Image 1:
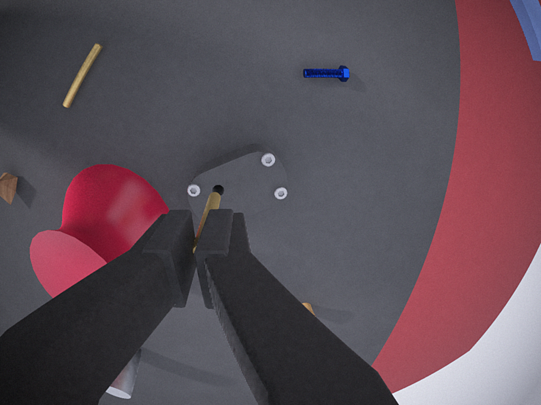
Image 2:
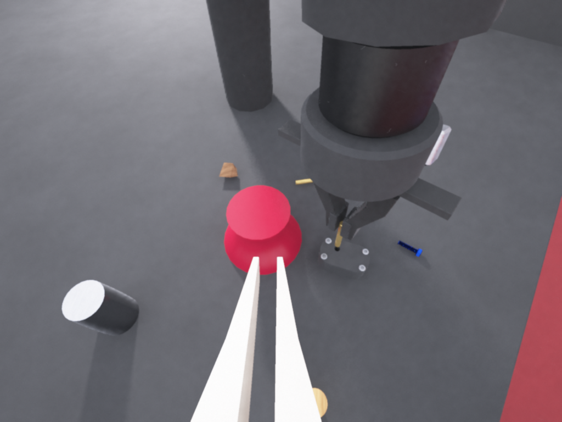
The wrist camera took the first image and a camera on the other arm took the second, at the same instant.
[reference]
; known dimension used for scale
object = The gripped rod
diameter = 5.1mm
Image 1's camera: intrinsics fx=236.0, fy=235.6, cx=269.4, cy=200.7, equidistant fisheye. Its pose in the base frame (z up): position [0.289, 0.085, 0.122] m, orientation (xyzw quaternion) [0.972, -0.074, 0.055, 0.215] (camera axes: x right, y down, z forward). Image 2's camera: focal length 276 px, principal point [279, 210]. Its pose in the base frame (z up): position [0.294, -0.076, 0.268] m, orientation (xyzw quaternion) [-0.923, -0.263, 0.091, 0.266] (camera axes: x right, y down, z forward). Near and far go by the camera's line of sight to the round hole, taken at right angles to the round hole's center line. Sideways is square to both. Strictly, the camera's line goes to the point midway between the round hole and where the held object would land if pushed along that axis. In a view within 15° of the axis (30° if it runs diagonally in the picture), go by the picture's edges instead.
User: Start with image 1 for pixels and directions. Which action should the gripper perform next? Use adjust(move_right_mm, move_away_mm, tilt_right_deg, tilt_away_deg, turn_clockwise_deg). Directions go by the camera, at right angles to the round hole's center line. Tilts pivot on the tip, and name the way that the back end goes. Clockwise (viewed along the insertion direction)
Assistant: adjust(0.9, -0.4, 2, -1, 0)
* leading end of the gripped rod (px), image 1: [214, 197]
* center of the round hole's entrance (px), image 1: [218, 190]
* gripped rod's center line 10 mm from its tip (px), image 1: [212, 207]
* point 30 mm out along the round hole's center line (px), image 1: [213, 222]
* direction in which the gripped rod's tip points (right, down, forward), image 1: [-0.10, -0.41, 0.91]
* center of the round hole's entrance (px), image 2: [337, 248]
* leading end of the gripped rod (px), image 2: [337, 244]
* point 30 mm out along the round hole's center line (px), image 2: [342, 234]
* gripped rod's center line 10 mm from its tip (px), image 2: [338, 239]
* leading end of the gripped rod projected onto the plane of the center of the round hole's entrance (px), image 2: [336, 248]
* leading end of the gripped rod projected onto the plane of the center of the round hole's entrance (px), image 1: [216, 190]
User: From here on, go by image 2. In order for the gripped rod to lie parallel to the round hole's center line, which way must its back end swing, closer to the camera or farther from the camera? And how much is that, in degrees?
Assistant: 1 degree closer
